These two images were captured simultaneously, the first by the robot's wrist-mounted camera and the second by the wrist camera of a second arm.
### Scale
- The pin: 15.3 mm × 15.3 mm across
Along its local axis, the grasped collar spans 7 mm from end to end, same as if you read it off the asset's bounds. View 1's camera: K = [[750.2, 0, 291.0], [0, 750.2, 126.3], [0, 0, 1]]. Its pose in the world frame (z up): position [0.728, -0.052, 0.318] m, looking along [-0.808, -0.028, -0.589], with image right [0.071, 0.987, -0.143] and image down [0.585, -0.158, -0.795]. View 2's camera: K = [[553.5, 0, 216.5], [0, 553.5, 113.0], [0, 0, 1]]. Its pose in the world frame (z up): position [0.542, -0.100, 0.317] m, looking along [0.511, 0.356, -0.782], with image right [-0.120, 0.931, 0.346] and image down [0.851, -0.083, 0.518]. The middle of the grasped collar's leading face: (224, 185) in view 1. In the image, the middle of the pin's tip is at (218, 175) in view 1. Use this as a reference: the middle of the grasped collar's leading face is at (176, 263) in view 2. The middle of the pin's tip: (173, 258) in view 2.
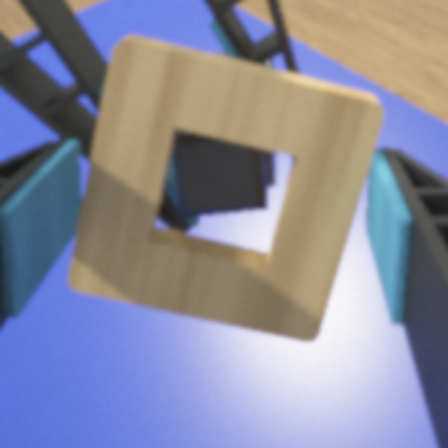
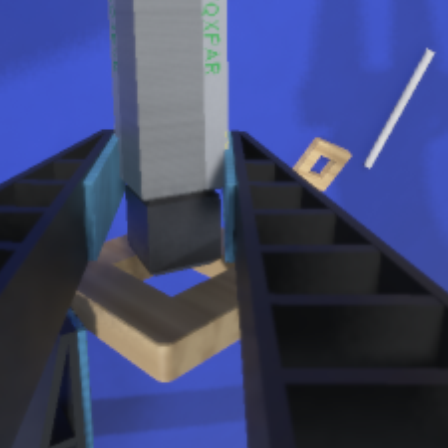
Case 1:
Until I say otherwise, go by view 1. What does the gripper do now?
Twist the grasped collar 20° counterclockwise, as seen from its tail end. Then slide it straight on.
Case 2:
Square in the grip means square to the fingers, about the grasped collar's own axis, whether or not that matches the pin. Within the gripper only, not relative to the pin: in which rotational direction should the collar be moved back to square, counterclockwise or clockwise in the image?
Counterclockwise
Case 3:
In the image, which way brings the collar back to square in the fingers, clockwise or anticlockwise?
anticlockwise
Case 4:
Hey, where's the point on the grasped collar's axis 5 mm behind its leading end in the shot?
(222, 196)
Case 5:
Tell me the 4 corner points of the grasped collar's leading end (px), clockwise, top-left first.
(123, 31), (382, 95), (315, 325), (75, 271)
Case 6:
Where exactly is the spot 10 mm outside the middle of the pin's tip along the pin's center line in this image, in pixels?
(212, 195)
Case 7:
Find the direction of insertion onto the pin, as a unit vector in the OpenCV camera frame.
[-0.01, -0.25, 0.97]
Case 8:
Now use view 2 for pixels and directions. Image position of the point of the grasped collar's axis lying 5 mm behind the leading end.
(177, 285)
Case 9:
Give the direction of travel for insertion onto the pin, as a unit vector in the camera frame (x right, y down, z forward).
[-0.02, -0.98, -0.19]
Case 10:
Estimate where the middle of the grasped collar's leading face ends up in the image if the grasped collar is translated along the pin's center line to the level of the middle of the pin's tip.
(176, 254)
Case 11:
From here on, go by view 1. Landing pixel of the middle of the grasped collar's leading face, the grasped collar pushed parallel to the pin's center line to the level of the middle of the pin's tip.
(225, 182)
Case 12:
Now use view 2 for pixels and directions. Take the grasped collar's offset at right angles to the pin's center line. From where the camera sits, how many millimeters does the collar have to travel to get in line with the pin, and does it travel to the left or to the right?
0.7 mm, to the left
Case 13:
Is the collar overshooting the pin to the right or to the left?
right
